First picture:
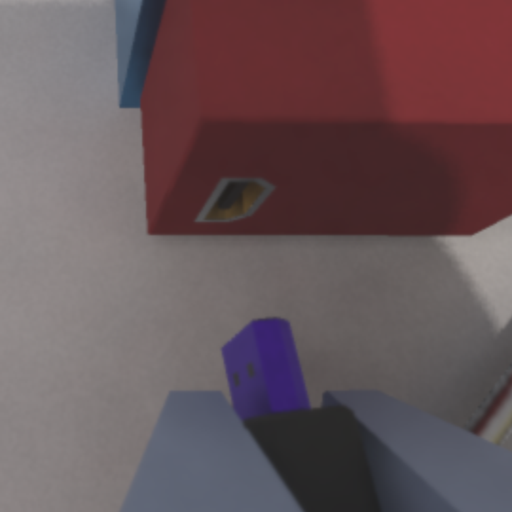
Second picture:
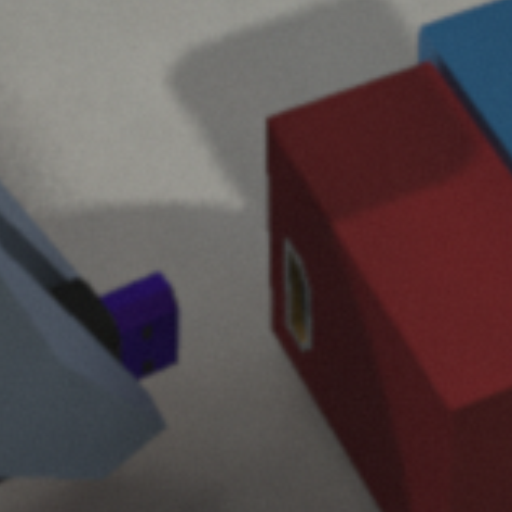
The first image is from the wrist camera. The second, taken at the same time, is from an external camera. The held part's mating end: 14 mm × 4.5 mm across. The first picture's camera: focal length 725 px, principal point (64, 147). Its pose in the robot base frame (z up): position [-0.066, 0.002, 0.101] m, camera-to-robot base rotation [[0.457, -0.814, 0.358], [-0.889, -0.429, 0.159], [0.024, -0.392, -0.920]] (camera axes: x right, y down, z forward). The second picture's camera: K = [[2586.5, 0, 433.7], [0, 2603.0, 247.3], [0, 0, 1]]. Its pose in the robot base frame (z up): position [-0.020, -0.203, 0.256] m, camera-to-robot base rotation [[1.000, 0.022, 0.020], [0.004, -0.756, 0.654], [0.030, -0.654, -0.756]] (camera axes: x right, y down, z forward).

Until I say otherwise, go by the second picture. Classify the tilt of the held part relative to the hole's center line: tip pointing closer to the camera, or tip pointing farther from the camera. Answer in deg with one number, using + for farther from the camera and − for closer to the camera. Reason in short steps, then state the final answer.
If it were straight, the held part would be seen about 77° from end-on
It's seen about 71° from end-on
Its tail end leans 77 - 71 = 6° closer to the camera, so its tip points farther from the camera
Answer: 6
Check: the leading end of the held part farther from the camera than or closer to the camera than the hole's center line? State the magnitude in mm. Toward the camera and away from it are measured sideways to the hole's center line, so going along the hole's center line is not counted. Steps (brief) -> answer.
The second picture: tip at (170, 322), hole at (298, 300)
The first picture: tip at (254, 331), hole at (234, 201)
Let g be the gap along the axis, d the offset away from the second picture's camera, and s the offset downward in the second picture
s ≈ -2.9 mm
In the second picture it looks 14.8 mm out along the axis: 0.96 g + 0.27 d = 14.8
In the first picture it looks 0.7 mm across the axis (right is positive): -0.8 d + 0.61 s = 0.7
Solving: g = 16.3 mm, d = -3.1 mm
Answer: Closer, 3.1 mm
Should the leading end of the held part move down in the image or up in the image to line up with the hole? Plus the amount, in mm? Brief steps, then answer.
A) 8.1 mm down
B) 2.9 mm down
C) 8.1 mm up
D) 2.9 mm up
Tip at (170, 322), hole at (298, 300)
Gap along the axis ≈ 16.2 mm
Pushed straight in, it lands at (296, 275)
Its miss has a component of 24.2 px up in the image
Scale that way ≈ 8.45 px/mm
Offset = 24.2 / 8.45 = 2.9 mm
Answer: B
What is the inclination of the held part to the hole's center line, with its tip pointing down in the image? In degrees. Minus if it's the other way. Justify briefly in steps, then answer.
Tip at (170, 322)
10 mm back along its center line: (94, 355)
If it were straight, that would be at (90, 352)
The difference has a component of 4.8 px down in the image
At about 8.75 px/mm, that's 4.8 / 8.75 = 0.5 mm
Its tail end leans asin(0.5 / 10) = 3° that way, so its tip points up in the image
Answer: -3
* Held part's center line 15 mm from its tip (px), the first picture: (289, 483)
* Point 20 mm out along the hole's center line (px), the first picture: (252, 372)
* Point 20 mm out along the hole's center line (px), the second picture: (143, 358)
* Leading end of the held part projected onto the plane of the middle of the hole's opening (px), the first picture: (239, 190)
